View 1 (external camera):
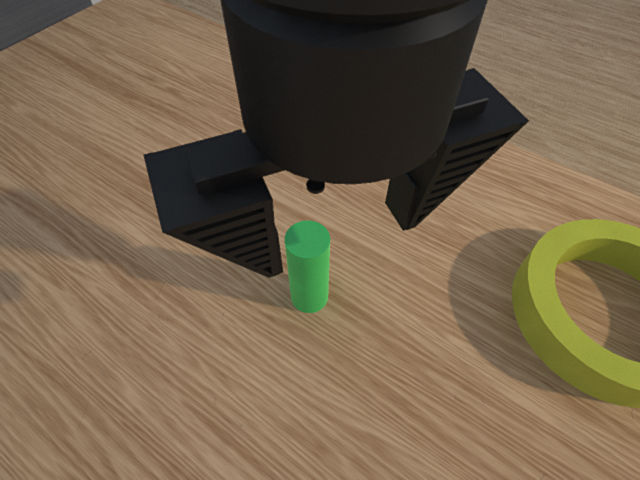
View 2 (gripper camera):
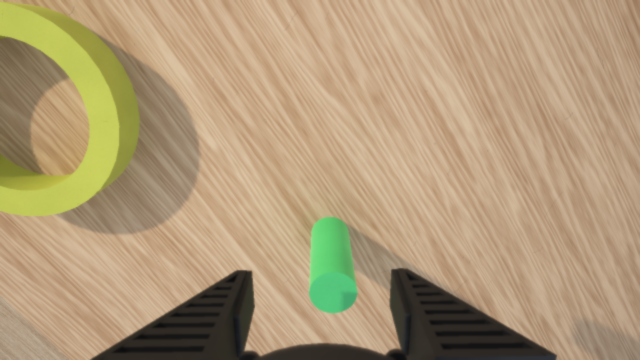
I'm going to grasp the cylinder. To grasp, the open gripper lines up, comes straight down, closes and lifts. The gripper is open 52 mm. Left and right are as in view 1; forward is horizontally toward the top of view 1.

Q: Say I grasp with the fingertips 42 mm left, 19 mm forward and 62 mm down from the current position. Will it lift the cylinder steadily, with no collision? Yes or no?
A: No
